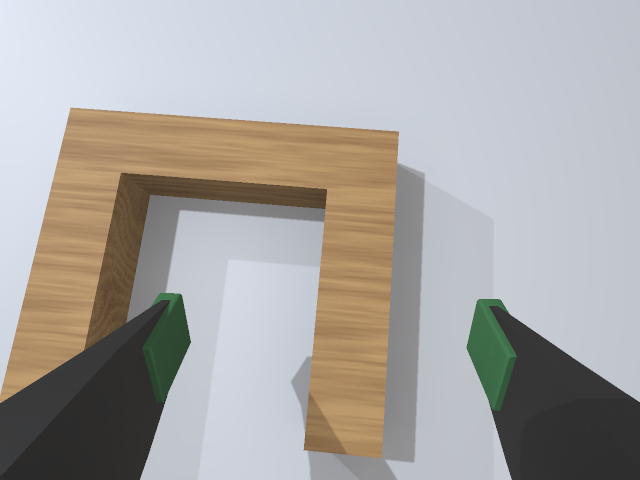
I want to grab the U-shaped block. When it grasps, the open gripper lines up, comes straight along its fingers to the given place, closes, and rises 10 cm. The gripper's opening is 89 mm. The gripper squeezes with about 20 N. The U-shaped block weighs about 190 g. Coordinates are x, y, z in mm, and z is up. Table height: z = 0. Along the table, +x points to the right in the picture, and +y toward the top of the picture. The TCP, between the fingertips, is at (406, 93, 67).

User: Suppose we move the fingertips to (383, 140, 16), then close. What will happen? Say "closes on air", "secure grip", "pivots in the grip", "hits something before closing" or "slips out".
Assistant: hits something before closing

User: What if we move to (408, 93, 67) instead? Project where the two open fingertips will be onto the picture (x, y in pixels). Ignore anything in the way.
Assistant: (192, 318) and (475, 324)

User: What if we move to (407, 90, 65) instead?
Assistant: (190, 328) and (471, 334)

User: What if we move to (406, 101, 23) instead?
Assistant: (223, 303) and (433, 307)

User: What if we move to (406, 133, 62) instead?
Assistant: (200, 203) and (456, 206)

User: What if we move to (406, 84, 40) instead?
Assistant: (209, 347) and (448, 352)

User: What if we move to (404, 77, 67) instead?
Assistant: (173, 372) and (465, 379)

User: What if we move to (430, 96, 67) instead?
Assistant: (261, 310) and (546, 316)
